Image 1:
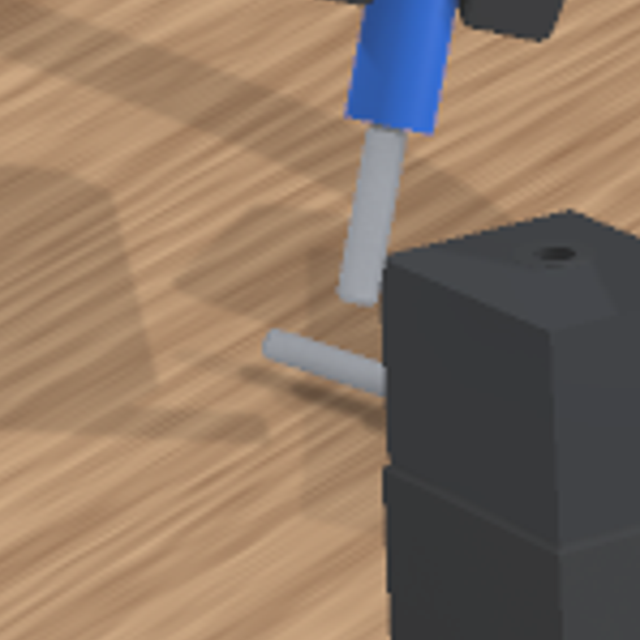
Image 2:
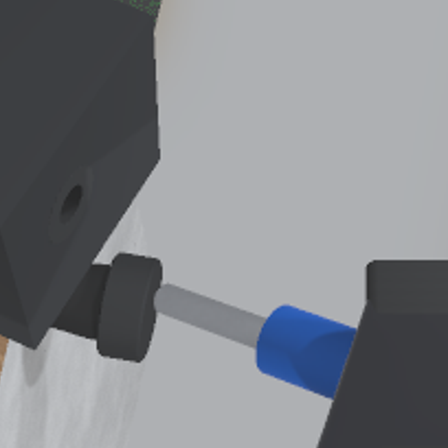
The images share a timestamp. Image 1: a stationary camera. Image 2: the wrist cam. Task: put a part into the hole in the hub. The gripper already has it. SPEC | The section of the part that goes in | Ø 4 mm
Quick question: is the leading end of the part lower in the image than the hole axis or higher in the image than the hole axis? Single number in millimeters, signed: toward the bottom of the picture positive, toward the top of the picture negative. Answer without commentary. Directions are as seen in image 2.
5.5

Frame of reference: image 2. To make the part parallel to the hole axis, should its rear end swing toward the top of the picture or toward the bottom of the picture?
down

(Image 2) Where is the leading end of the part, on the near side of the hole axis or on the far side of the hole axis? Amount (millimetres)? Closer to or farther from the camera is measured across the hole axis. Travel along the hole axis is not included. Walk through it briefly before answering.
Image 2: leading end at (160, 297), hole at (70, 204)
Image 1: leading end at (355, 303), hole at (554, 254)
Let g be the gap along the axis, d the offset away from image 2's camera, and s the offset downward in image 2
s ≈ 5.5 mm
In image 2 it looks 14.8 mm out along the axis: 0.94 g + 0.34 d - 0.01 s = 14.8
In image 1 it looks -4.8 mm out along the axis: 0.94 g - 0.3 d + 0.15 s = -4.8
Solving: g = 4.2 mm, d = 32.0 mm
=> far side, 32.0 mm

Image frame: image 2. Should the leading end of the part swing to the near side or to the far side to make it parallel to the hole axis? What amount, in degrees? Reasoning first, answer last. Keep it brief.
If it were straight, the part would be seen about 76° from end-on
It's seen about 55° from end-on
Its rear end leans 76 - 55 = 21° to the near side, so its leading end points to the far side
=> near side, 21°
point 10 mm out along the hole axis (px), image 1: (550, 161)
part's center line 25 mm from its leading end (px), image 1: (401, 56)
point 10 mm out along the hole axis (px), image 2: (161, 243)
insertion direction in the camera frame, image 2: [-0.92, -0.39, 0.08]
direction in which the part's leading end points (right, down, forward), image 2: [-0.86, -0.28, 0.43]
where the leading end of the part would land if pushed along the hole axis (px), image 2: (131, 284)
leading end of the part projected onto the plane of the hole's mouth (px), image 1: (357, 342)
